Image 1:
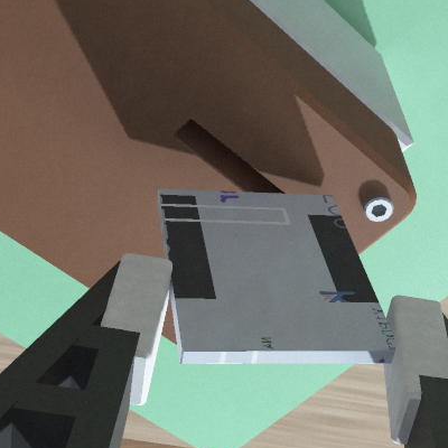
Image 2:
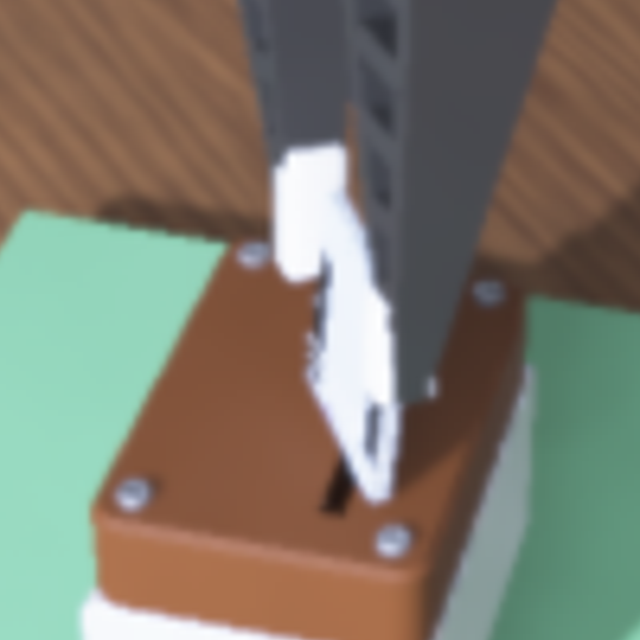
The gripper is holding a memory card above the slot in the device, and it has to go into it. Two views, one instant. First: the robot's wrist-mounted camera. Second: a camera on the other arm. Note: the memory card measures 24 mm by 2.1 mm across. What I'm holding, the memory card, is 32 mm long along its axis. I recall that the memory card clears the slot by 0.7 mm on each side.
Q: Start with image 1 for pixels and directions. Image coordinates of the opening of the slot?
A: (251, 181)

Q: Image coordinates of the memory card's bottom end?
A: (246, 197)

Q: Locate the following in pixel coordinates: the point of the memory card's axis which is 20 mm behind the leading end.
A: (272, 288)

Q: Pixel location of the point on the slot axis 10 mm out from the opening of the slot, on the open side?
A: (255, 225)

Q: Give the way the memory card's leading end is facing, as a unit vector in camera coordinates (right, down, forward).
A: [-0.18, -0.53, 0.83]

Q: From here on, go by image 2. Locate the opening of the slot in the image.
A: (356, 450)

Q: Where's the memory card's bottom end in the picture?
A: (346, 436)

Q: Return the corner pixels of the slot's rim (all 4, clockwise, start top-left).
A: (369, 388), (394, 392), (343, 516), (317, 511)

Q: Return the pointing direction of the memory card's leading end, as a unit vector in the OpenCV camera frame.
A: [-0.14, 0.69, 0.71]

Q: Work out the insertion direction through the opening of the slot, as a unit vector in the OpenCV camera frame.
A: [-0.05, 0.75, 0.66]

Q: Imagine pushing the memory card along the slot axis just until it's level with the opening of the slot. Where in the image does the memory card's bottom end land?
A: (346, 449)

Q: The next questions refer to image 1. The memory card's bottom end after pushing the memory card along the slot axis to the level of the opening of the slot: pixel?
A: (245, 188)

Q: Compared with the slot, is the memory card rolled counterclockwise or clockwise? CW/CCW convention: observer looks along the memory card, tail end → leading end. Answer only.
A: Counterclockwise

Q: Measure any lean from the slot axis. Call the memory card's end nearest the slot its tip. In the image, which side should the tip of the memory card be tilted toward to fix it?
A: Right

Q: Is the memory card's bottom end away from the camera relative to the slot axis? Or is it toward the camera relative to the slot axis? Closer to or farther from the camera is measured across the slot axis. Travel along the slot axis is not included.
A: Away

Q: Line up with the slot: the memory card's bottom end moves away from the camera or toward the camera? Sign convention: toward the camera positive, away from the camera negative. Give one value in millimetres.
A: 1.0

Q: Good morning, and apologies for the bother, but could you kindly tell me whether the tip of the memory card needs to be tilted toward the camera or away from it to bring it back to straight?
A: Toward

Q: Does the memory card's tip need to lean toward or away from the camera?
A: It needs to lean toward the camera.
